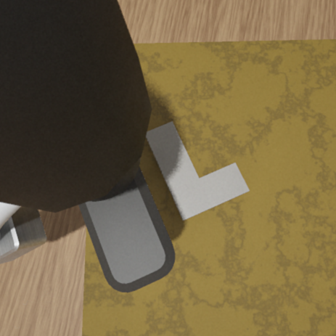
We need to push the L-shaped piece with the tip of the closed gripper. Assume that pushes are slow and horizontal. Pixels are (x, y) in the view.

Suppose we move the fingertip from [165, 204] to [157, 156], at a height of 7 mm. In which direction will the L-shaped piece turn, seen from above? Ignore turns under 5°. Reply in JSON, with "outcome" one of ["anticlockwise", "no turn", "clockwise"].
{"outcome": "clockwise"}
